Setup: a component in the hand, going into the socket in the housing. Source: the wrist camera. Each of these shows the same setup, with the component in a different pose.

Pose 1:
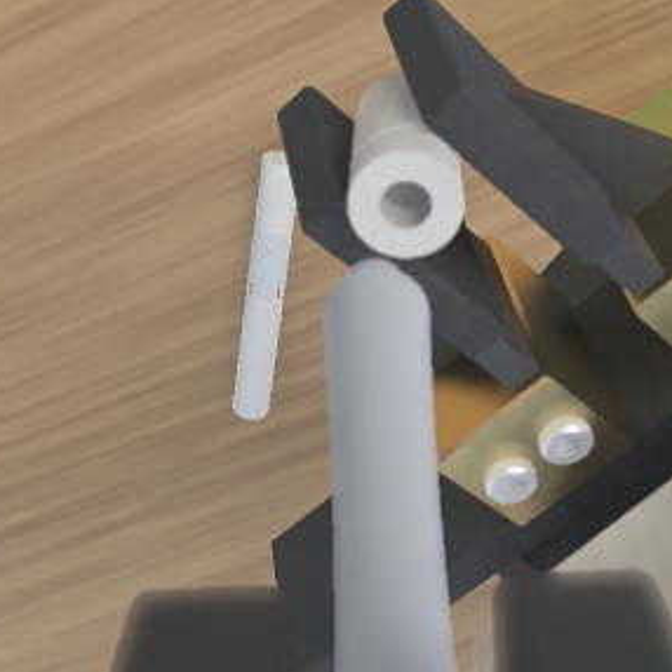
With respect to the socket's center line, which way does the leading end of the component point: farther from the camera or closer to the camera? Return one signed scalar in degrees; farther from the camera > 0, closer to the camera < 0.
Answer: +1
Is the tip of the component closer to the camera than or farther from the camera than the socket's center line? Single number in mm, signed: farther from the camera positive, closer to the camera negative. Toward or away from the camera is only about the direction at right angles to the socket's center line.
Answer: -1.4
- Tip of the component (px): (373, 284)

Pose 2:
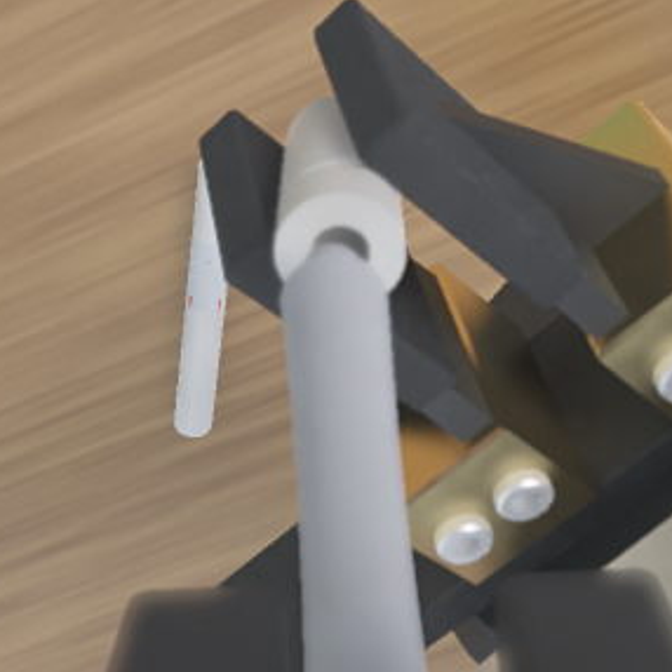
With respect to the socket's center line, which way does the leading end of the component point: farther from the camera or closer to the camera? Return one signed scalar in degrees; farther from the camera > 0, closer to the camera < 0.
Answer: 0
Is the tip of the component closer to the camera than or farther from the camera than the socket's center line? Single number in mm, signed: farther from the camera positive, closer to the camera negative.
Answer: -0.9
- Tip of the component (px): (331, 269)
